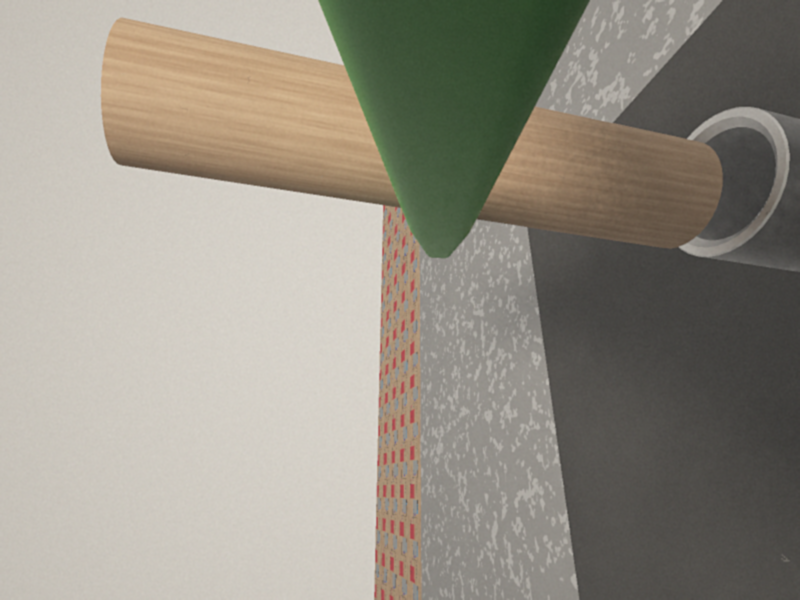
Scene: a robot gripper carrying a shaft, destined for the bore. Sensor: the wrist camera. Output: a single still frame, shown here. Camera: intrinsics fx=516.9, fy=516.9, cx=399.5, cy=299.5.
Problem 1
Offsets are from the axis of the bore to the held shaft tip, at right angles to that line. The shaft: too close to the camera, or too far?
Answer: Too close

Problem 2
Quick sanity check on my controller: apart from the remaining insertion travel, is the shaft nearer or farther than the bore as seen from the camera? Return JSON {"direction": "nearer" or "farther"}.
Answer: {"direction": "nearer"}

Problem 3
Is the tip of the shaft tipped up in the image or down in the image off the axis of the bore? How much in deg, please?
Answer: 0.3 degrees up

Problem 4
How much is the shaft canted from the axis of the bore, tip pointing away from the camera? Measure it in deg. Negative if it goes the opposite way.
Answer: -0.7

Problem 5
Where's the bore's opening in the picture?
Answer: [715, 183]

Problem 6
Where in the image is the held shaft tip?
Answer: [677, 195]

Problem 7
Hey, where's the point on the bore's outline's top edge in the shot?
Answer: [736, 125]

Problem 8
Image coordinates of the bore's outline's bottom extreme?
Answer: [695, 237]

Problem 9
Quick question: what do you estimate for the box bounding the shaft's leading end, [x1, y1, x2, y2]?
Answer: [640, 141, 722, 248]

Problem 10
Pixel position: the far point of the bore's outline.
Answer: [676, 176]

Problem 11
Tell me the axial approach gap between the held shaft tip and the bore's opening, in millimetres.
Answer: 11.3

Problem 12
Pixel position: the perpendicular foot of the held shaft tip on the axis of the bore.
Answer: [677, 175]

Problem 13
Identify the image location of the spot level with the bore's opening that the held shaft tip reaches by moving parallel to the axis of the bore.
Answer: [715, 202]

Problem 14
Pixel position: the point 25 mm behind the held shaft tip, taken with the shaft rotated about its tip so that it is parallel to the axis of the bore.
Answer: [586, 178]
